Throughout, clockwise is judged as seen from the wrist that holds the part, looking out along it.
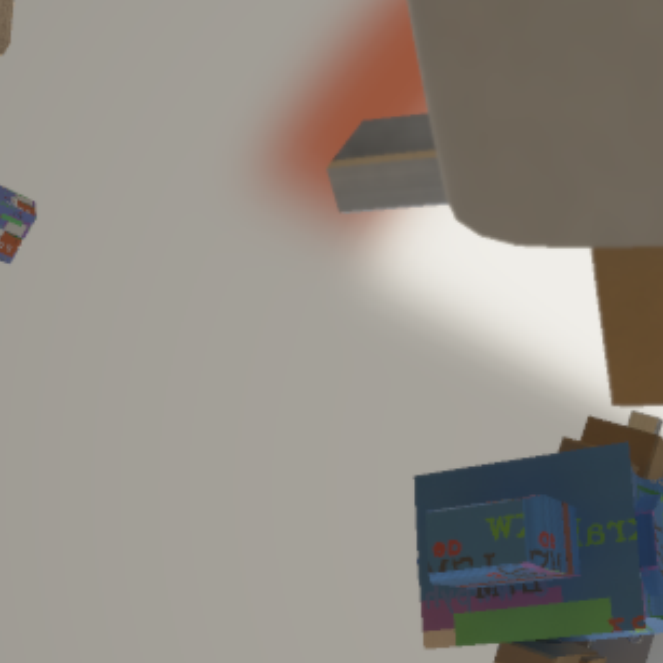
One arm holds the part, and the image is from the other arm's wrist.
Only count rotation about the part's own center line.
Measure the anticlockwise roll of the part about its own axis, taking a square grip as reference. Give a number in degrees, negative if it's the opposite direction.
-23

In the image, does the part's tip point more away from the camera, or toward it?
Toward
